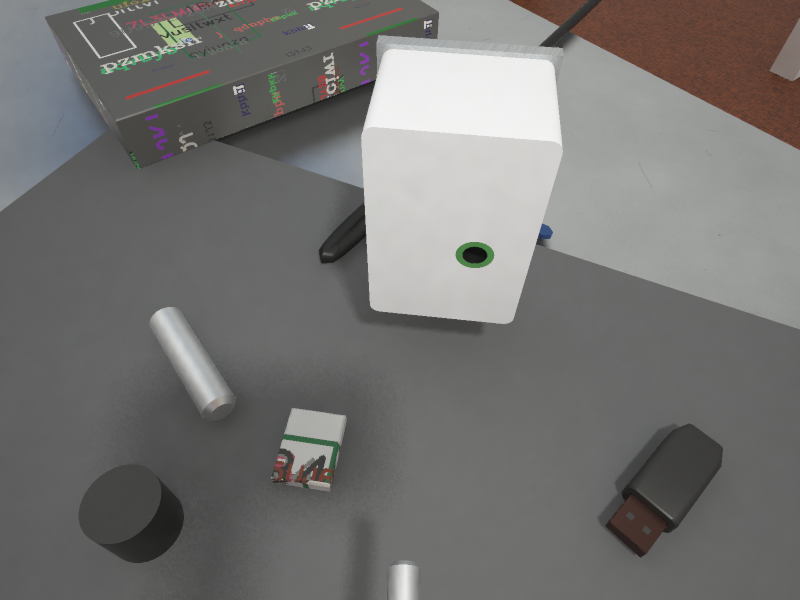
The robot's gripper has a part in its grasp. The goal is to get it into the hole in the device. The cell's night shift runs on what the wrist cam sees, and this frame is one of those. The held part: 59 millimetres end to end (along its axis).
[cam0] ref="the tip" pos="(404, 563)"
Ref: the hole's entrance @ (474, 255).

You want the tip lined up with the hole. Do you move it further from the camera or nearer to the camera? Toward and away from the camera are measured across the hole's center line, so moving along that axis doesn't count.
Nearer

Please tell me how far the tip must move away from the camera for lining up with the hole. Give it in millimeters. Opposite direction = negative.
-2

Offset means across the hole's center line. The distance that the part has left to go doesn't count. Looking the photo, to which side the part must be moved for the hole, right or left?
Right

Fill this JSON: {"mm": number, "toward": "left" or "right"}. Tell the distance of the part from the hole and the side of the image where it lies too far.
{"mm": 11, "toward": "left"}

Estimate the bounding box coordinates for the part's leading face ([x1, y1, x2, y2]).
[393, 560, 415, 566]

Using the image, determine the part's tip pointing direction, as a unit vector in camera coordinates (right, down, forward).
[0.02, -0.78, 0.63]

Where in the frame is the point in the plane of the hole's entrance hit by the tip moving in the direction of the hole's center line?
(436, 258)
